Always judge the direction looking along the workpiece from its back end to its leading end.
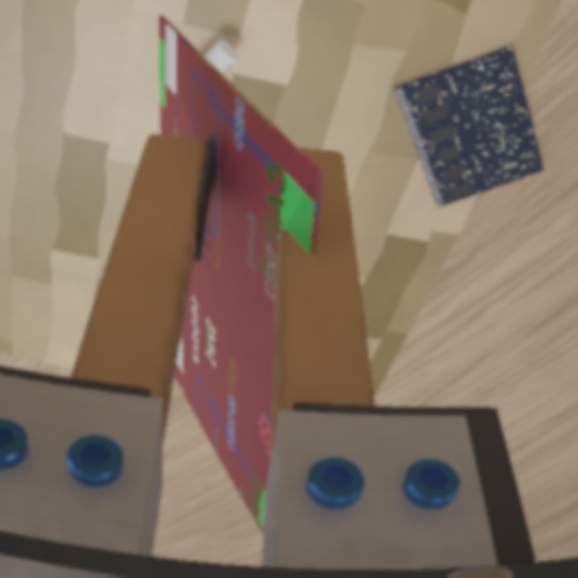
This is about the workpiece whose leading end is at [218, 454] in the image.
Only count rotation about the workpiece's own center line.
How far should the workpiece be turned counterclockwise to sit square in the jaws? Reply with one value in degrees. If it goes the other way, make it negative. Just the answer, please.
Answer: -28
